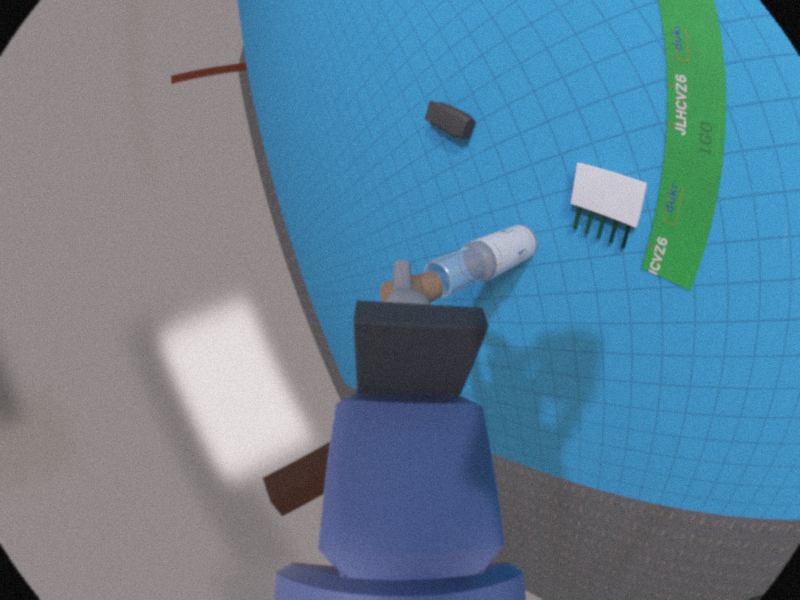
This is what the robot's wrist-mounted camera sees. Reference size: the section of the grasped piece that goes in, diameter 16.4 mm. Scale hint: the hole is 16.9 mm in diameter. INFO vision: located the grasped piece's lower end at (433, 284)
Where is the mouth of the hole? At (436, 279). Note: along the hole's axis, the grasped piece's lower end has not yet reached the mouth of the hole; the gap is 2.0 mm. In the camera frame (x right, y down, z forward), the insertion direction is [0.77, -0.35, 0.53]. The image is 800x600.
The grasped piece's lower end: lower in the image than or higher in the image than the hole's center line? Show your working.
Tip at (433, 284), hole at (436, 279)
Gap along the axis ≈ 2.0 mm
Pushed straight in, it lands at (436, 283)
Its miss has a component of 3.2 px down in the image
Scale that way ≈ 2.03 px/mm
Offset = 3.2 / 2.03 = 1.6 mm
So: Lower
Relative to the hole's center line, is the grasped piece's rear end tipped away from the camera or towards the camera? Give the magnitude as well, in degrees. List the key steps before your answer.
If it were straight, the grasped piece would be seen about 51° from end-on
It's seen about 54° from end-on
Its rear end leans 54 - 51 = 3° away from the camera, so its tip points towards the camera
So: Away, 3°
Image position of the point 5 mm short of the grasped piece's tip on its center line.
(425, 287)
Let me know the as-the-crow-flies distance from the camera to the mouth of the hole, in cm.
14.3 cm
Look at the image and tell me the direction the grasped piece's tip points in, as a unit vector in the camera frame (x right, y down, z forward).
[0.82, -0.31, 0.48]
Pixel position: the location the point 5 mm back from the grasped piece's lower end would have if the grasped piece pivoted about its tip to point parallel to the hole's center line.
(426, 288)
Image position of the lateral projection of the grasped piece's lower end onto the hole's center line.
(433, 281)
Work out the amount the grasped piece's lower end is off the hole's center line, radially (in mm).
2.1 mm
